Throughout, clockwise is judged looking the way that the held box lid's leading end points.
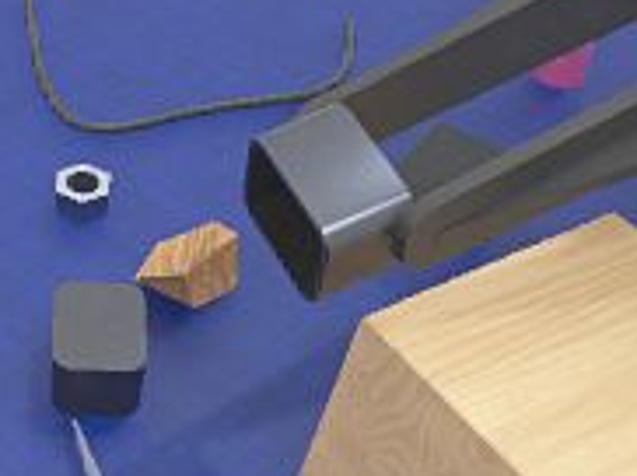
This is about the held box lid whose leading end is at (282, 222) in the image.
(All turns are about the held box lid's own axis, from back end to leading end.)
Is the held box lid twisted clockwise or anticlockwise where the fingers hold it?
anticlockwise
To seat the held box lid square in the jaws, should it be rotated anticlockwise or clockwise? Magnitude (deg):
clockwise, 16°
